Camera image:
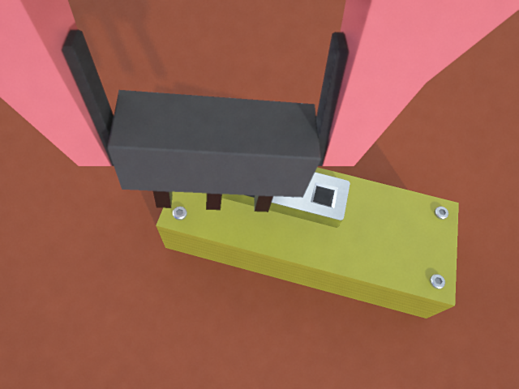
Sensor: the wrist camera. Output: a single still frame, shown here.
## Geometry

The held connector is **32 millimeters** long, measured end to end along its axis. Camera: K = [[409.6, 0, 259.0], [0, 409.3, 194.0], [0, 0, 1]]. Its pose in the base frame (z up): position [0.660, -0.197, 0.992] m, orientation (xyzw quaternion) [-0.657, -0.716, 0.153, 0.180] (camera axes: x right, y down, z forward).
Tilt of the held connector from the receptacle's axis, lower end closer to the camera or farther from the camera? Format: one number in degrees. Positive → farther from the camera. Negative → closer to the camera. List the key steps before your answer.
Lower end at (213, 203)
30 mm back along its center line: (218, 130)
If it were straight, that would be at (206, 132)
The difference has a component of 3.5 px farther from the camera
At about 4.45 px/mm, that's 3.5 / 4.45 = 0.8 mm
Its top leans asin(0.8 / 30) = 2° that way, so its lower end points closer to the camera
Answer: -2
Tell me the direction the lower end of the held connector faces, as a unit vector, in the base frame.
[0.03, -0.07, -1.00]
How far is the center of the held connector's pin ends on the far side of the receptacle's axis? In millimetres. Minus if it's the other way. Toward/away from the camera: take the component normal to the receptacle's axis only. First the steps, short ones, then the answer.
Lower end at (213, 203), receptacle at (285, 184)
Gap along the axis ≈ 15.1 mm
Pushed straight in, it lands at (215, 226)
Its miss has a component of 48.1 px closer to the camera
Scale that way ≈ 3.09 px/mm
Offset = 48.1 / 3.09 = 15.6 mm
Answer: -15.6
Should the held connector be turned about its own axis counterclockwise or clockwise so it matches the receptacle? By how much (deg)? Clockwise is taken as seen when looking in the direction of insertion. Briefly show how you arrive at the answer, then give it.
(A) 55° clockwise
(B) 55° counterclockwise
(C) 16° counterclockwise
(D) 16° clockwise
Across its lower end, its midline runs from (157, 201) to (268, 205)
Matched to the receptacle, that would run from (160, 188) to (266, 218)
So it's rolled about 16° counterclockwise
Answer: D
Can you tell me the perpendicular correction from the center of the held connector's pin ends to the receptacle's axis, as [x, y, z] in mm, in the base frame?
[-15.5, 19.1, 0.0]
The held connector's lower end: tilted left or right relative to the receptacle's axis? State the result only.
left
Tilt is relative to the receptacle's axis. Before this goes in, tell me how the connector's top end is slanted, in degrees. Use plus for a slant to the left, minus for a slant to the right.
-4°
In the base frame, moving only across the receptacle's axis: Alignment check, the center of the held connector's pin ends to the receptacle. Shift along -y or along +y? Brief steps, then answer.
Move right ≈ 19.1 mm, along [0.00, 1.00, 0.00]
Move farther from the camera ≈ 15.6 mm, along [-1.00, 0.00, 0.00]
y: 19.1 × 1.0 + 15.6 × 0.0 = 19.1 mm
Answer: +y
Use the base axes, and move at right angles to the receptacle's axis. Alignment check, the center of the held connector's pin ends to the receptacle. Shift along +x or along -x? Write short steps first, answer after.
Move right ≈ 19.1 mm, along [0.00, 1.00, 0.00]
Move farther from the camera ≈ 15.6 mm, along [-1.00, 0.00, 0.00]
x: 19.1 × 0.0 + 15.6 × -1.0 = -15.6 mm
Answer: -x
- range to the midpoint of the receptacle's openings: 12.3 cm
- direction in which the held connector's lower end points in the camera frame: [-0.13, 0.47, 0.87]
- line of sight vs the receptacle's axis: 29°
